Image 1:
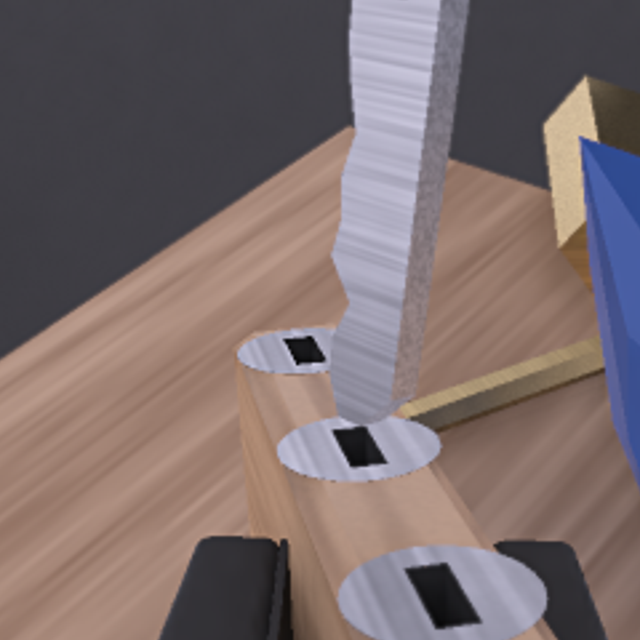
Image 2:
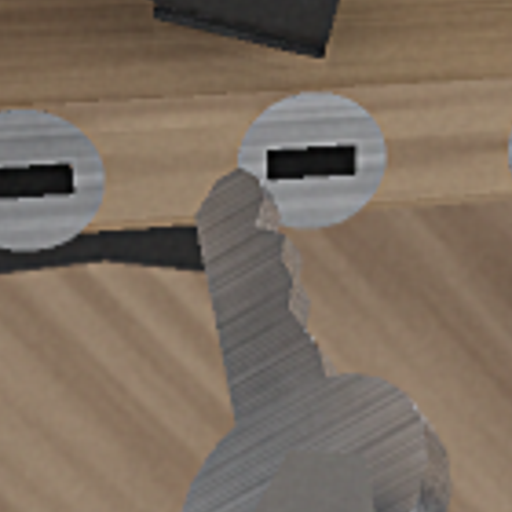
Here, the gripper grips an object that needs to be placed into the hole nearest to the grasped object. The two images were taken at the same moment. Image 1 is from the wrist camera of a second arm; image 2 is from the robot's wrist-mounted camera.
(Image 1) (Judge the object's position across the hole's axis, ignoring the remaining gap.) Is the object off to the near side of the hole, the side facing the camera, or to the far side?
near
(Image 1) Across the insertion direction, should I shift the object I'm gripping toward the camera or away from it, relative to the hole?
I should shift it away from the camera.
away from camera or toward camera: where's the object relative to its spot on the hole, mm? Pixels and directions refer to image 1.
toward camera, 7.9 mm
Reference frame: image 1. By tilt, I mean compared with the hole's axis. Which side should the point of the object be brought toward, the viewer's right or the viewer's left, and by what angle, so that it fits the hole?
The viewer's right, 8°
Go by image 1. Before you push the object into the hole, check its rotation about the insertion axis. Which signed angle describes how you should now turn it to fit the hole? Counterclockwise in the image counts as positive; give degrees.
-32°
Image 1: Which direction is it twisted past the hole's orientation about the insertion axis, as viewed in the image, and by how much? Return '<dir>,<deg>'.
counterclockwise,32
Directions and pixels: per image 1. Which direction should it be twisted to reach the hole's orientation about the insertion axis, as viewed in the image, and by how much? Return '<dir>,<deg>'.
clockwise,32
